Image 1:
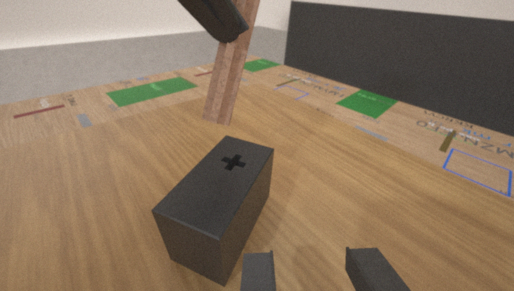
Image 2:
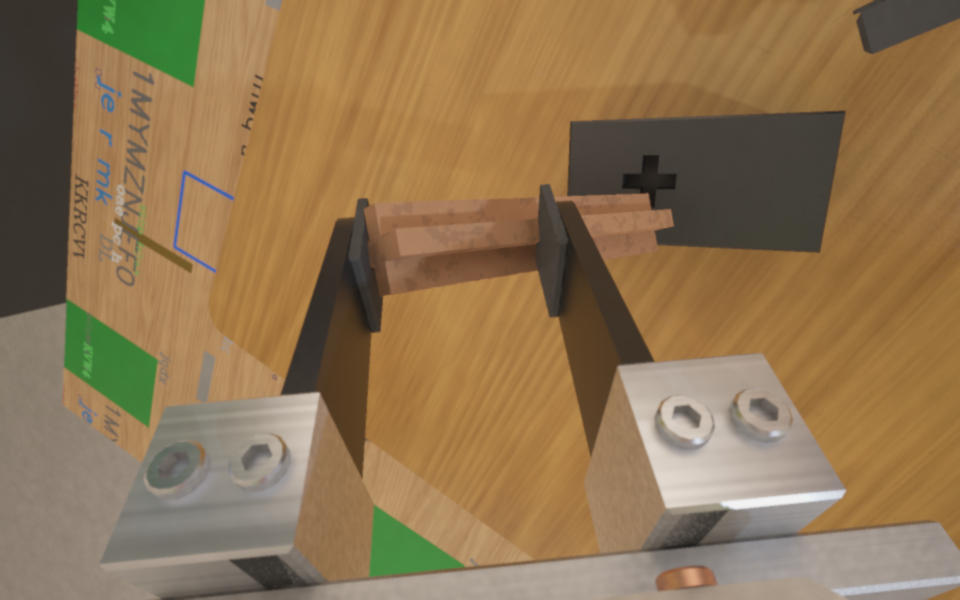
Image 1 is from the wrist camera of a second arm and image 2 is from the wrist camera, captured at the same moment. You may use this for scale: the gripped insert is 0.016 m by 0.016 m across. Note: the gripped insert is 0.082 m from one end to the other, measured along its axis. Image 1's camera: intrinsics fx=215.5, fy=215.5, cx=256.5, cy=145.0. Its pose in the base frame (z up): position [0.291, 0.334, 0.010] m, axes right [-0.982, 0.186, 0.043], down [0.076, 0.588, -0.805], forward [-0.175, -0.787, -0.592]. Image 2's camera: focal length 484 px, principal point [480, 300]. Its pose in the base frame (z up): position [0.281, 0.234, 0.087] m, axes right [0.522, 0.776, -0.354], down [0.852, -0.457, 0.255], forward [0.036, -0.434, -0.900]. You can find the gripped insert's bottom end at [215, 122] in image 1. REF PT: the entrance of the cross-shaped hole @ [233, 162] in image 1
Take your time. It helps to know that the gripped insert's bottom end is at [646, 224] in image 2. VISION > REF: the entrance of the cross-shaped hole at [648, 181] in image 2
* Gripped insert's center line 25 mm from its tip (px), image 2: [587, 229]
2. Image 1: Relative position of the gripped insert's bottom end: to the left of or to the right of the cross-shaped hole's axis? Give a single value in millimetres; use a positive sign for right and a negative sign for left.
-9.7
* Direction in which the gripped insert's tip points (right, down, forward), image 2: [0.78, -0.15, 0.60]
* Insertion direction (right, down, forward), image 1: [-0.04, 0.81, 0.59]
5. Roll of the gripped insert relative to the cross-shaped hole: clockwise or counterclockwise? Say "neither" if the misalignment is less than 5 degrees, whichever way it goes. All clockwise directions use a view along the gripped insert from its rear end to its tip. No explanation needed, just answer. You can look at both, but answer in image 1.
Counterclockwise
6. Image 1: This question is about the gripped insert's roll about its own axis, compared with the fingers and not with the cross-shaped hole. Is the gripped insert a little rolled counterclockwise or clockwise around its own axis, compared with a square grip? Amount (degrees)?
9.4 degrees counterclockwise
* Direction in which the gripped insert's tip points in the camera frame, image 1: [-0.26, 0.96, 0.13]
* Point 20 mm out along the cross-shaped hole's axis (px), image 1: [232, 136]
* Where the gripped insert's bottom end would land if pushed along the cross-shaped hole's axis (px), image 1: [218, 158]
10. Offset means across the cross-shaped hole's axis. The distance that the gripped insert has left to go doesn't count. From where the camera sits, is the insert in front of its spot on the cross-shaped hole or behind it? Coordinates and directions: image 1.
behind
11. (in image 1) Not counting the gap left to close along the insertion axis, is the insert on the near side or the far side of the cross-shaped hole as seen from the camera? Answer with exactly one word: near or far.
far
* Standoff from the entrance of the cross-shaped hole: 27.7 mm
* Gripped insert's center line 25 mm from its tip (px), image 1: [225, 80]
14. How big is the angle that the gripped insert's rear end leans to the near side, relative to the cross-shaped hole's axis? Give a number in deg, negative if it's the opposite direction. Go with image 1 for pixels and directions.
-26.5
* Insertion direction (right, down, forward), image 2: [0.35, -0.25, 0.90]
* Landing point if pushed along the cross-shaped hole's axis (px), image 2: [649, 214]
